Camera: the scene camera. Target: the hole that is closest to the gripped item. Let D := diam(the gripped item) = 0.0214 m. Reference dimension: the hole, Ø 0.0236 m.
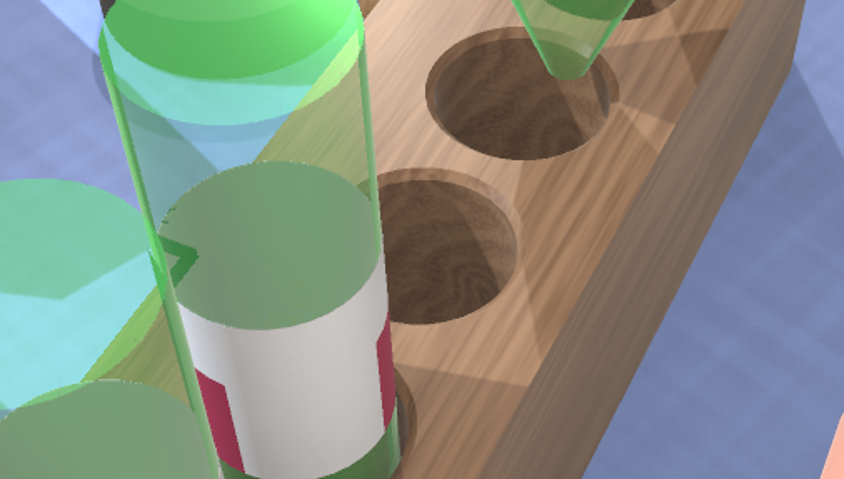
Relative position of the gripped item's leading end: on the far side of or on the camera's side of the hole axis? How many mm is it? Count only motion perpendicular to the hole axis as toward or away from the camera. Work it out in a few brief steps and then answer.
Leading end at (567, 66), hole at (522, 90)
Gap along the axis ≈ 0.2 mm
Pushed straight in, it lands at (567, 67)
Its miss has a component of 25.0 px away from the camera
Scale that way ≈ 5.12 px/mm
Offset = 25.0 / 5.12 = 4.9 mm
Final answer: Far side, 4.9 mm
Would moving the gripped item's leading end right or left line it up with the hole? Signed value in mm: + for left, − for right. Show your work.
Leading end at (567, 66), hole at (522, 90)
Gap along the axis ≈ 0.2 mm
Pushed straight in, it lands at (567, 67)
Its miss has a component of 43.7 px right
Scale that way ≈ 7.49 px/mm
Offset = 43.7 / 7.49 = 5.8 mm
Final answer: 5.8
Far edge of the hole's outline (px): (525, 31)
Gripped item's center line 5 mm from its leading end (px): (568, 37)
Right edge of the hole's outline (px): (611, 94)
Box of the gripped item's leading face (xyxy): [547, 53, 587, 80]
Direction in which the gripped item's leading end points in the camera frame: [-0.02, 0.59, 0.81]
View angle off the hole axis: 48°
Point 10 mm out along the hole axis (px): (523, 31)
